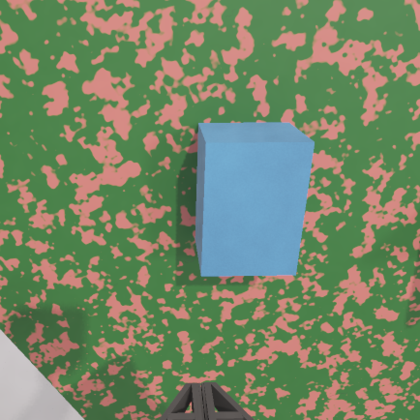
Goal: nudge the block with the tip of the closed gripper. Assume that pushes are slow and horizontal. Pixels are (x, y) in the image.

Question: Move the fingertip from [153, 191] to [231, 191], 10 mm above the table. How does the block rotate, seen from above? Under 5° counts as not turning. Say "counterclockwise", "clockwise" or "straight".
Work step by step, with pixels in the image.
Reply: In the image, it goes mostly right.
The center of mass is at [246, 197]. Projected to the push's height, it's at [242, 191].
The push's line passes through the center of mass.
Pushing right, through the center of mass, slides it with almost no turn.
Answer: straight
